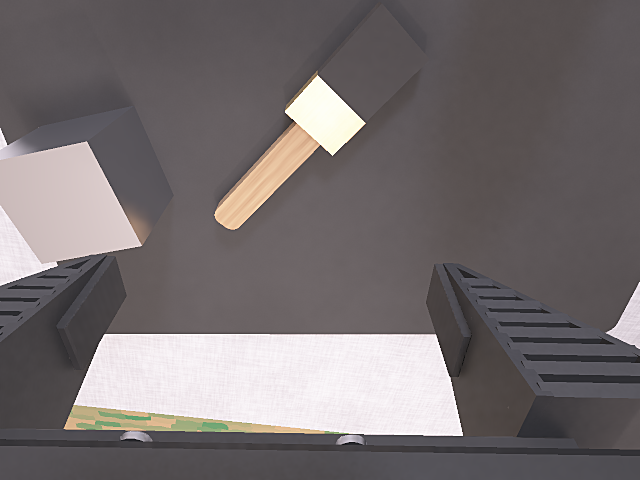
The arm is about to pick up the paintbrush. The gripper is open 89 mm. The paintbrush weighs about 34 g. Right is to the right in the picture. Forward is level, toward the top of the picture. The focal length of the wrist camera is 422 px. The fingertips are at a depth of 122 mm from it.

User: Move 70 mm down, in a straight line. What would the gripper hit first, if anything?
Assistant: Nothing

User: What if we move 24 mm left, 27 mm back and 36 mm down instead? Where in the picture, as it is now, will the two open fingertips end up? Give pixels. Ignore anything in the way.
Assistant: (115, 274) and (339, 279)

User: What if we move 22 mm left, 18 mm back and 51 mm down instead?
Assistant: (128, 233) and (344, 238)

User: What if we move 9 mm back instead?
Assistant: (130, 300) and (425, 307)

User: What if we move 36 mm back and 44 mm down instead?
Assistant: (184, 279) and (395, 284)

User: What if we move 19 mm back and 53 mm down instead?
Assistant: (183, 233) and (394, 239)

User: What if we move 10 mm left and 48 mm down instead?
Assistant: (144, 198) and (376, 205)

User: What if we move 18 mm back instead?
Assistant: (137, 322) and (421, 328)
